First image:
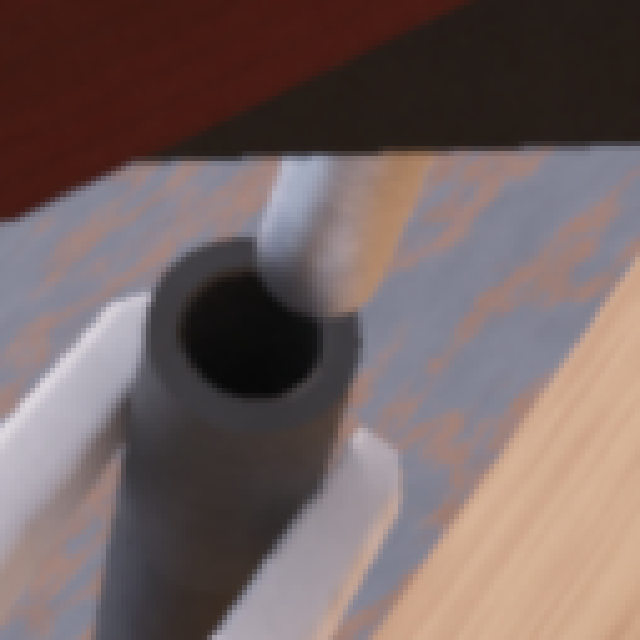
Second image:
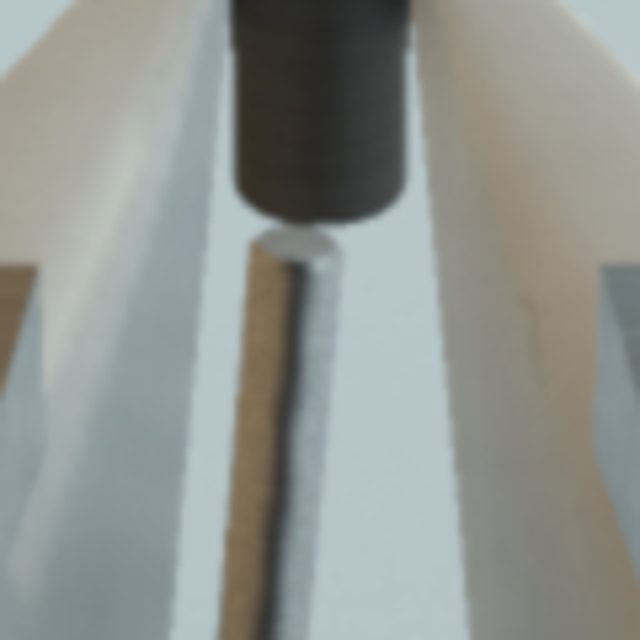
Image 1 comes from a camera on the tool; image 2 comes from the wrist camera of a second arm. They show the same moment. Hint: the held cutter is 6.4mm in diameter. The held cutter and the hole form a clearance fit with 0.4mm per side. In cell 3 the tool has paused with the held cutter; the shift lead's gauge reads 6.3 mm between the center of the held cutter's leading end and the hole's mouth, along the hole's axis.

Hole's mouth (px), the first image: (253, 334)
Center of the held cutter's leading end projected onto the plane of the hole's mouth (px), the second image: (296, 159)
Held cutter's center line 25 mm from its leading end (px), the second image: (268, 569)
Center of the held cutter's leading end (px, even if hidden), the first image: (319, 259)
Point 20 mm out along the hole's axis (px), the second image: (320, 435)

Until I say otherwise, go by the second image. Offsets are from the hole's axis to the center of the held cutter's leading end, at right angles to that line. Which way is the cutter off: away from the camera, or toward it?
away

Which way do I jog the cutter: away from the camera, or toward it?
toward

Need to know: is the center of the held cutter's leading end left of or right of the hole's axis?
Left

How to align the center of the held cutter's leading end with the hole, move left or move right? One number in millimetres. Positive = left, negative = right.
-1.5
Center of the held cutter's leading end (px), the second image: (297, 242)
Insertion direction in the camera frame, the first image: [-0.23, 0.33, 0.92]
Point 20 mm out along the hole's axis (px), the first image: (296, 150)
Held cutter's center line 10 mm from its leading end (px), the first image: (344, 194)

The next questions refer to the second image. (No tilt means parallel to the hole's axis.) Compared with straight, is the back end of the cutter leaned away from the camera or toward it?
Toward the camera
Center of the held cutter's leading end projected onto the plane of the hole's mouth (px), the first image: (305, 313)
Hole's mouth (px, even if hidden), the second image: (320, 180)

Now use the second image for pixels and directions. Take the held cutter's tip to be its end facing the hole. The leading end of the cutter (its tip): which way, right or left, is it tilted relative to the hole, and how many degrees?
Right, 5°

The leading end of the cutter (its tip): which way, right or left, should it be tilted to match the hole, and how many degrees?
Left, 5°

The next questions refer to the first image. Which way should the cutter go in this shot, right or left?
It should go left.

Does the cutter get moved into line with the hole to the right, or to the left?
left
